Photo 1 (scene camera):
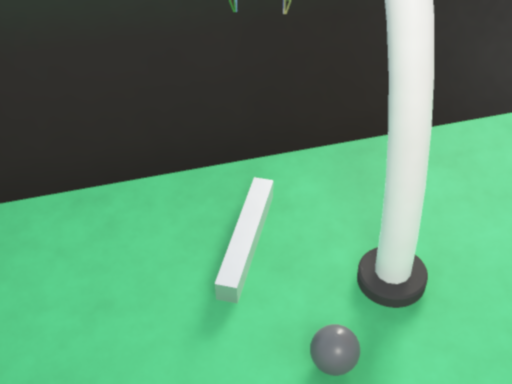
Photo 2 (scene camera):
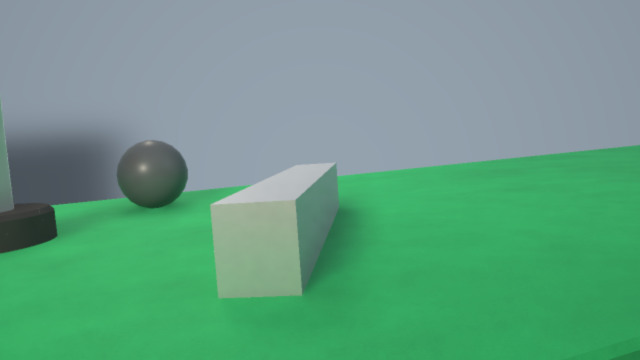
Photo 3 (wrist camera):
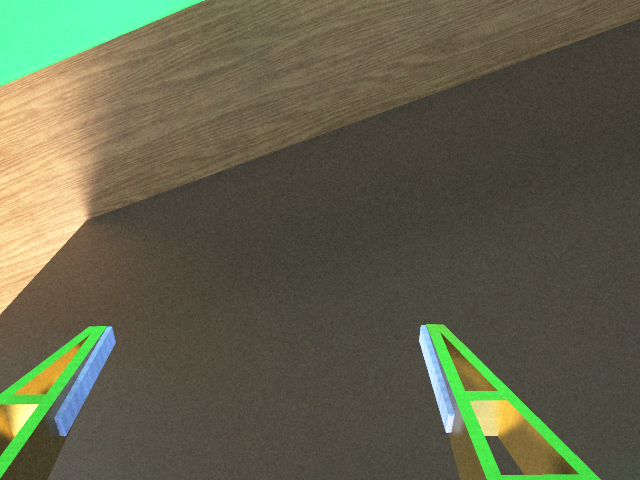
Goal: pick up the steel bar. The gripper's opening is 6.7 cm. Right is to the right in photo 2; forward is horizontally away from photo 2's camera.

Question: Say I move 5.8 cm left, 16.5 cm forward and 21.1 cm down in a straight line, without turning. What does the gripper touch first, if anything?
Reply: The steel bar
